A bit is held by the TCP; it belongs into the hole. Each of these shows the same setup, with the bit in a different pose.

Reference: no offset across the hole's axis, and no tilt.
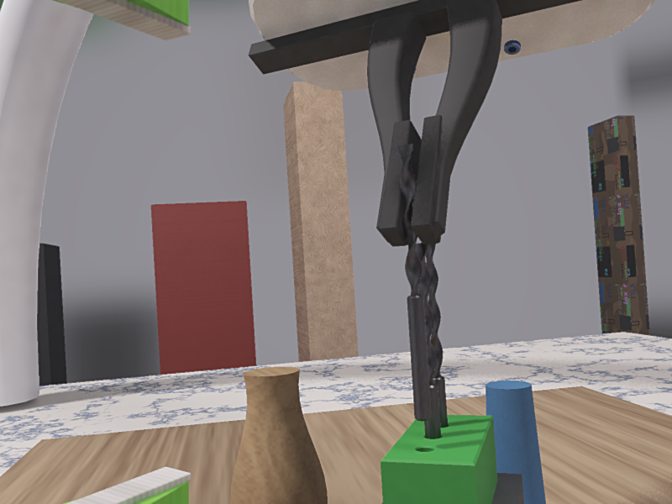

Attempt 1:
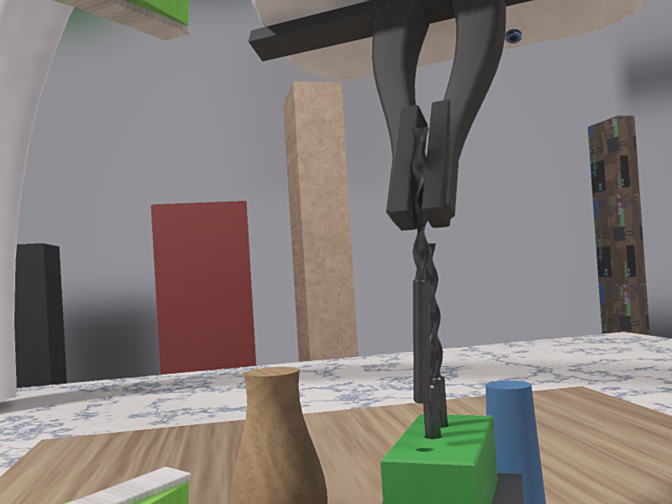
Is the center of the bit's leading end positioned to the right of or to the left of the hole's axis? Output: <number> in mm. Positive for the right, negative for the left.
0

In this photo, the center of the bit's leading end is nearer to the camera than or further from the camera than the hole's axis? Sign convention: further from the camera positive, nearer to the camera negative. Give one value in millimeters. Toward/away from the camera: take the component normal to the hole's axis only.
1

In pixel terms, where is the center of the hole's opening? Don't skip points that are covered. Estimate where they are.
(425, 448)

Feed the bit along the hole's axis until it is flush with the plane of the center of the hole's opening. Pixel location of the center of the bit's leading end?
(424, 447)

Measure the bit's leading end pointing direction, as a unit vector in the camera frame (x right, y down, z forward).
[0.01, 1.00, 0.01]

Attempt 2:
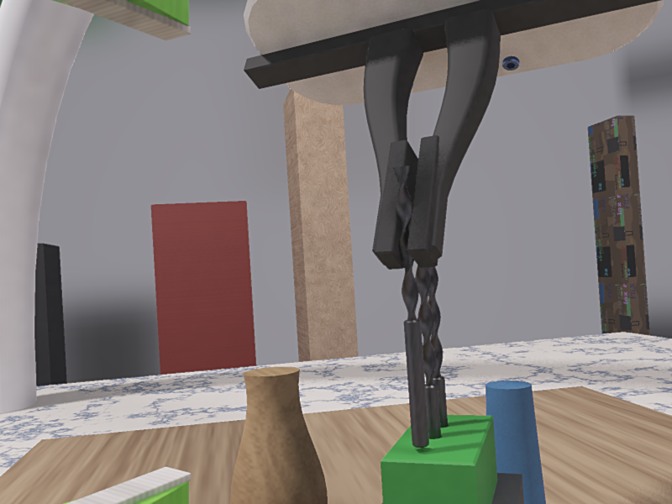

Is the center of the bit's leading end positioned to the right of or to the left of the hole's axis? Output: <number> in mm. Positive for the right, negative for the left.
-1

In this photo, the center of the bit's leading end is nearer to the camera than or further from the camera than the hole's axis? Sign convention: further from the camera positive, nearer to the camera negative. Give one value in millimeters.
-3

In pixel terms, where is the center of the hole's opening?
(425, 448)

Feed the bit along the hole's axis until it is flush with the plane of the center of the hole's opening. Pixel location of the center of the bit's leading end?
(421, 452)

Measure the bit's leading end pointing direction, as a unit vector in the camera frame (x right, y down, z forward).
[0.07, 1.00, -0.02]

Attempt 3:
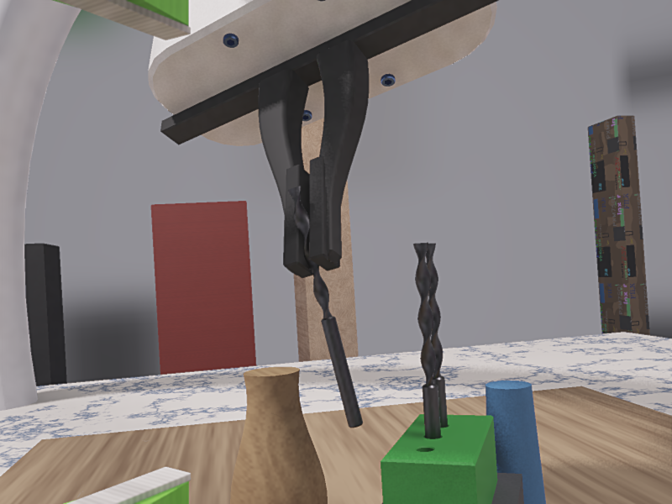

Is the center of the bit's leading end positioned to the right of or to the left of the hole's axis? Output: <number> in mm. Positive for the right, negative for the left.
-17

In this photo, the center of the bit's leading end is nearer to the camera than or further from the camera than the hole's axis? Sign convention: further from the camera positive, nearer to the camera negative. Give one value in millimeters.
16

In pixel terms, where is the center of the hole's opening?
(425, 448)

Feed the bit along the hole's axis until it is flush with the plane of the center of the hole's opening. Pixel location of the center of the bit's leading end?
(356, 434)

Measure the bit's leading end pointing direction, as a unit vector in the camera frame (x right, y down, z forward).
[0.25, 0.96, -0.07]

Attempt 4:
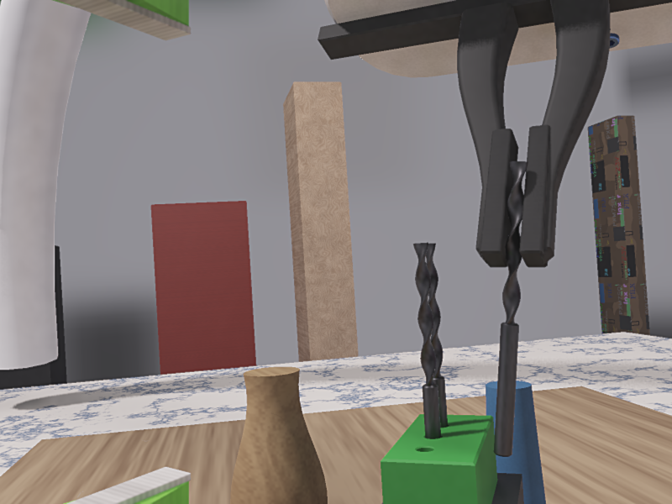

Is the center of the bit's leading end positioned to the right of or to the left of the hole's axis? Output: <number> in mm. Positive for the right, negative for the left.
18

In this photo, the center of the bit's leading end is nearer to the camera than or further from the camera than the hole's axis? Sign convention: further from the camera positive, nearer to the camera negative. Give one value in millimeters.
-6

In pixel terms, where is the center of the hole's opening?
(425, 448)

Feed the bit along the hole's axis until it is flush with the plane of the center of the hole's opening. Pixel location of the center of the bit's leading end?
(502, 456)

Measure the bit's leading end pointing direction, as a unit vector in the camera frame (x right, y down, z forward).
[-0.05, 1.00, 0.00]

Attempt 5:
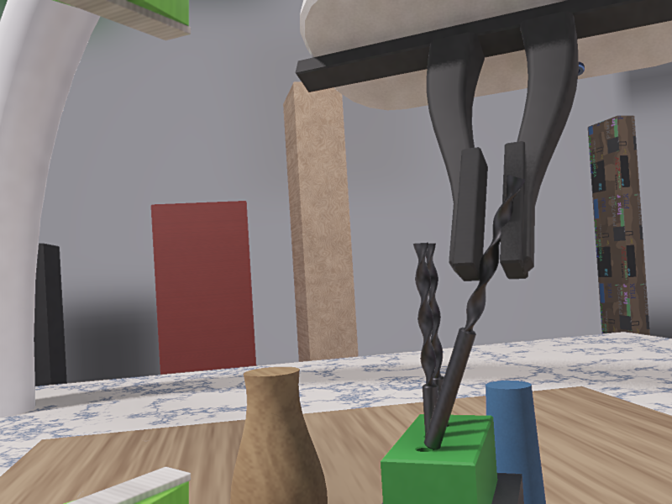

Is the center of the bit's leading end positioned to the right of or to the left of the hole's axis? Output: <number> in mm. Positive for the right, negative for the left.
2

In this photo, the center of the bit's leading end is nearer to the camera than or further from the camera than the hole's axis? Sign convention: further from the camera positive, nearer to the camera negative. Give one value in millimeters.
-1

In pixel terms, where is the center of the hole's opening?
(425, 448)

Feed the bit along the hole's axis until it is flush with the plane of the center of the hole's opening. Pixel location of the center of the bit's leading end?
(431, 449)

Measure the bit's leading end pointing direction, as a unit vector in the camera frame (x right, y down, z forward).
[-0.26, 0.95, 0.16]

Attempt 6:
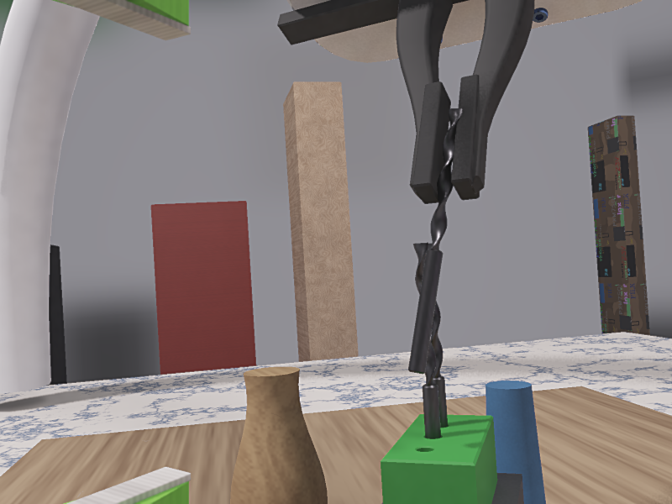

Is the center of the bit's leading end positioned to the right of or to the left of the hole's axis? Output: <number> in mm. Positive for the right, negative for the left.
-1

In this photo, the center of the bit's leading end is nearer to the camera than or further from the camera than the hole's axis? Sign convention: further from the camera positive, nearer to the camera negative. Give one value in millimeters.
-3

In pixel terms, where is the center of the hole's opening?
(425, 448)

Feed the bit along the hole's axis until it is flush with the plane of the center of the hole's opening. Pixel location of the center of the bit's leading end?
(421, 452)

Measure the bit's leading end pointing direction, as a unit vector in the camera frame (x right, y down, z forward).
[-0.17, 0.97, -0.14]
